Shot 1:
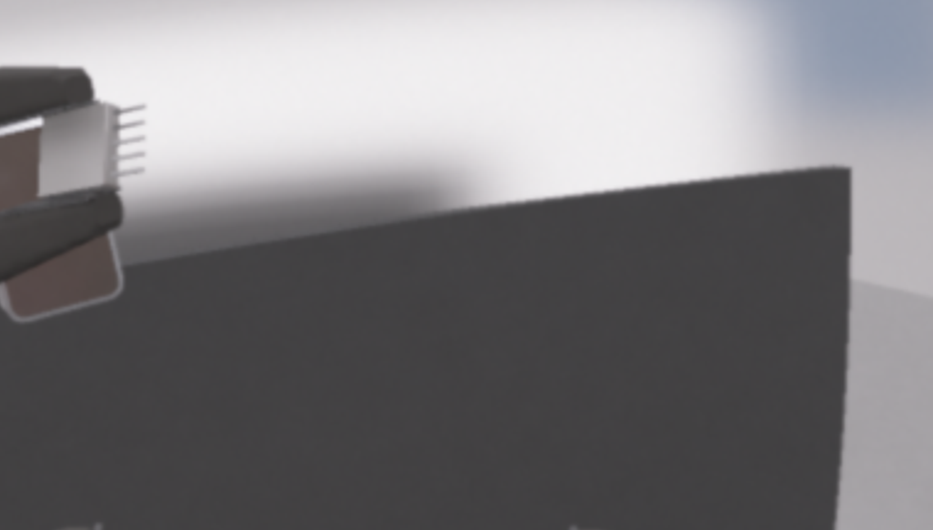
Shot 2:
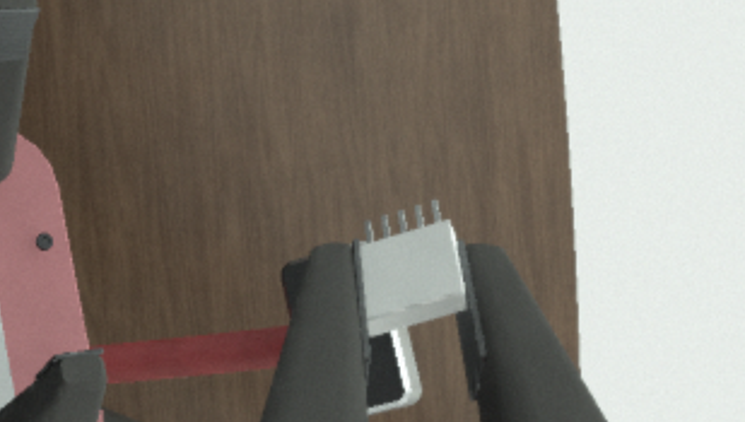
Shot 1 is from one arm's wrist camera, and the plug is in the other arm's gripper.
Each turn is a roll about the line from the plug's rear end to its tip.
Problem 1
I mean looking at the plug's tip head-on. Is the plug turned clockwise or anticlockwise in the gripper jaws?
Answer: clockwise
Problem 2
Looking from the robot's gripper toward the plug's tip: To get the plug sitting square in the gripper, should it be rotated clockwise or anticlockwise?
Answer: clockwise
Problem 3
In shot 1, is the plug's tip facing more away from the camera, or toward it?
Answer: toward
